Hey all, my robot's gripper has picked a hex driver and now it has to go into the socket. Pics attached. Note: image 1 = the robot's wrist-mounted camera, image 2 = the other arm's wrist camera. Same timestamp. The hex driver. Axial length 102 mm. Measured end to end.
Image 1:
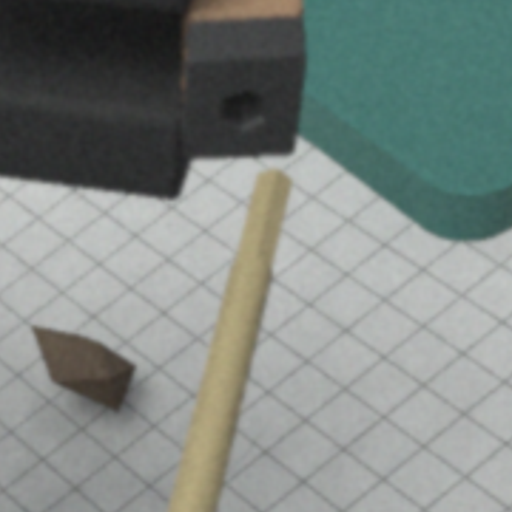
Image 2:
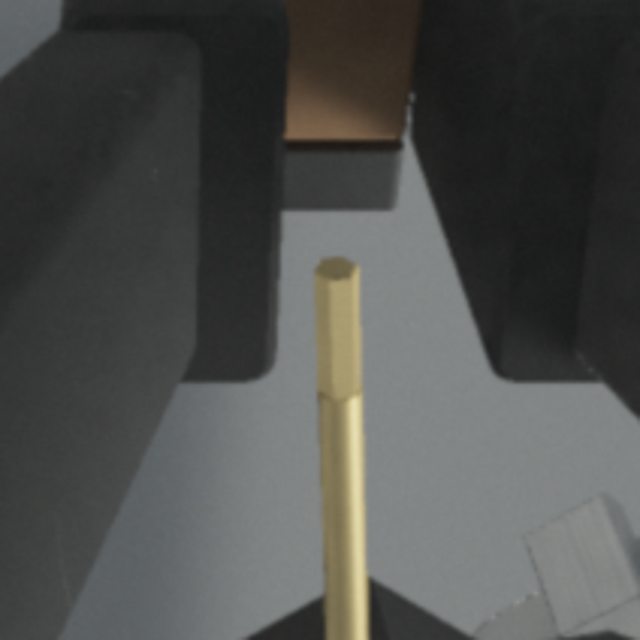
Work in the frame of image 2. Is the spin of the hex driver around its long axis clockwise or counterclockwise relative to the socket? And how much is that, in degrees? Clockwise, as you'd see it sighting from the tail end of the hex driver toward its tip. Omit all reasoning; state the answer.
8° clockwise

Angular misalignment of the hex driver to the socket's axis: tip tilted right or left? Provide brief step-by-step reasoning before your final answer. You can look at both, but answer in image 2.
Tip at x=336, y=266
20 mm back along its center line: x=342, y=499
If it were straight, that would be at x=315, y=459
The difference has a component of 29.9 px right
At about 13.81 px/mm, that's 29.9 / 13.81 = 2.2 mm
Its tail end leans asin(2.2 / 20) = 6° that way, so its tip points left
=> Left

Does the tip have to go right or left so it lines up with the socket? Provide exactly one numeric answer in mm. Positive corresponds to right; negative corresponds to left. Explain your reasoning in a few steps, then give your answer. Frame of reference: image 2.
Tip at x=336, y=266, socket at x=311, y=161
Gap along the axis ≈ 10.9 mm
Pushed straight in, it lands at x=348, y=143
Its miss has a component of 35.3 px right
Scale that way ≈ 16.03 px/mm
Offset = 35.3 / 16.03 = 2.2 mm
=> -2.2

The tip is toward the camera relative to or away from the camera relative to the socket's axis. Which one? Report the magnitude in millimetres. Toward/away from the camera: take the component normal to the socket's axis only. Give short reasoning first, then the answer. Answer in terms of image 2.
Image 2: tip at x=336, y=266, socket at x=311, y=161
Image 1: tip at x=273, y=183, socket at x=243, y=110
Let g be the gap along the axis, d the offset away from image 2's camera, and s the offset to the right in image 2
s ≈ 2.2 mm
In image 2 it looks 6.8 mm out along the axis: 0.75 g - 0.66 d + 0.01 s = 6.8
In image 1 it looks 2.0 mm across the axis (right is positive): 1.0 d - 0.06 s = 2.0
Solving: g = 10.9 mm, d = 2.1 mm
=> 2.1 mm away

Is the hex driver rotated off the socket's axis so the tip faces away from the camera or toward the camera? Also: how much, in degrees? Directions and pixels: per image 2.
11° away

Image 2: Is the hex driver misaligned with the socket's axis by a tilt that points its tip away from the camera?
Yes
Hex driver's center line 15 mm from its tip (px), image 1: x=239, y=321
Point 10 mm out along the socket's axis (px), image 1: x=246, y=201
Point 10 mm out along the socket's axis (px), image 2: x=301, y=275
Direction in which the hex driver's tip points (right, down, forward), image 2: [-0.08, -0.91, -0.42]
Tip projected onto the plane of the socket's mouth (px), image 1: x=268, y=82
